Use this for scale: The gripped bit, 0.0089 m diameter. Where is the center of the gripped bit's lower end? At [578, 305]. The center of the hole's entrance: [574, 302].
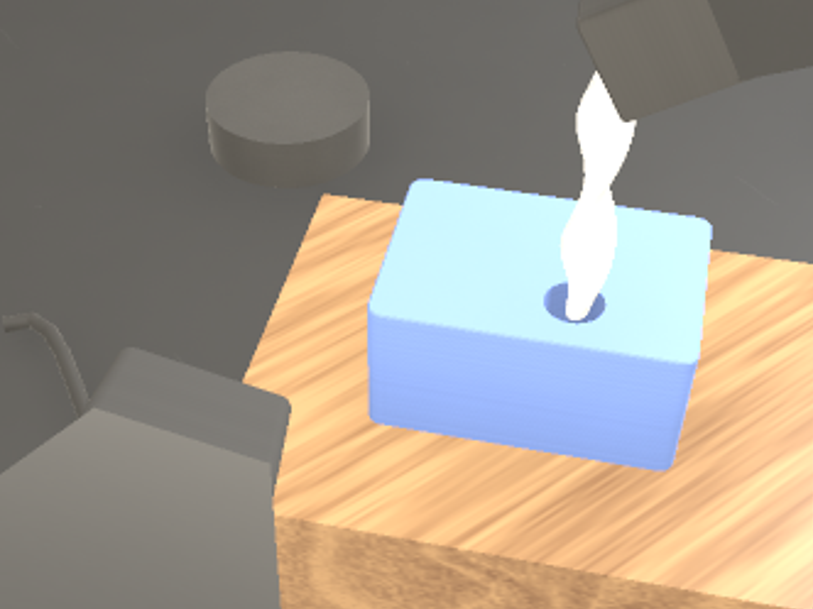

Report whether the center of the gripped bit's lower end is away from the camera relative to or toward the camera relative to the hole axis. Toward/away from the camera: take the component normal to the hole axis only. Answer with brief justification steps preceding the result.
Leading end at [578, 305], hole at [574, 302]
Gap along the axis ≈ 6.9 mm
Pushed straight in, it lands at [574, 335]
Its miss has a component of 32.9 px toward the camera
Scale that way ≈ 3.85 px/mm
Offset = 32.9 / 3.85 = 8.5 mm
Final answer: Toward
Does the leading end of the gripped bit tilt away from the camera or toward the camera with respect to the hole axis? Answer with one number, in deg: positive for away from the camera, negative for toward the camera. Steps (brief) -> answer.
Leading end at [578, 305]
30 mm back along its center line: [602, 146]
If it were straight, that would be at [600, 157]
The difference has a component of 12.4 px away from the camera
At about 3.84 px/mm, that's 12.4 / 3.84 = 3.2 mm
Its tail end leans asin(3.2 / 30) = 6° that way, so its leading end points toward the camera
Final answer: -6
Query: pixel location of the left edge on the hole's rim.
[543, 298]
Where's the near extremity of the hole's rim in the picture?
[571, 323]
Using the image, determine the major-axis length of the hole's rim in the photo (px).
62
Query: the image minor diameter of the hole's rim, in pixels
41
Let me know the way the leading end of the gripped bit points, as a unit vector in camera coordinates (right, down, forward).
[-0.03, 0.75, 0.66]
